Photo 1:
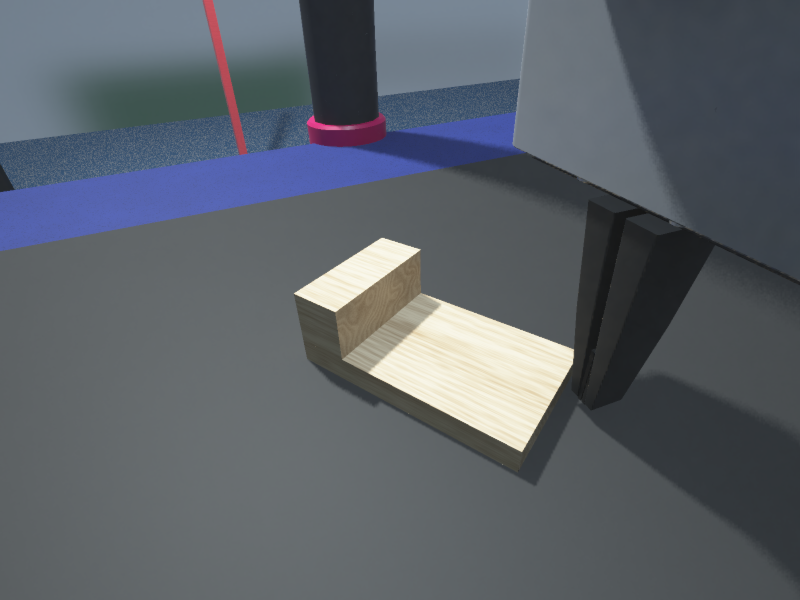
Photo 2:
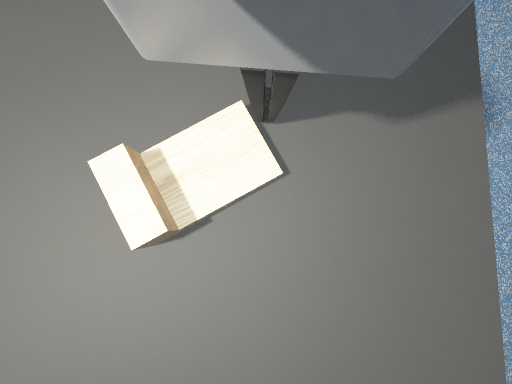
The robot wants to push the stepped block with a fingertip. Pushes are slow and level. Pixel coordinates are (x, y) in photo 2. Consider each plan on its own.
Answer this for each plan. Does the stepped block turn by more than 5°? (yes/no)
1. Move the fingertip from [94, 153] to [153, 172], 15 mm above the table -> yes
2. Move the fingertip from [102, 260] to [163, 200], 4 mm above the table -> no
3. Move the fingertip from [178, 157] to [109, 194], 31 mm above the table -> yes
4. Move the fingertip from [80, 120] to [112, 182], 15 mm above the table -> yes
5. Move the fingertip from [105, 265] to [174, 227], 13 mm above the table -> yes
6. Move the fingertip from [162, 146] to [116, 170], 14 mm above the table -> yes
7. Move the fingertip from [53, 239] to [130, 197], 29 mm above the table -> no
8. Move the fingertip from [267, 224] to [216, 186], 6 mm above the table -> yes
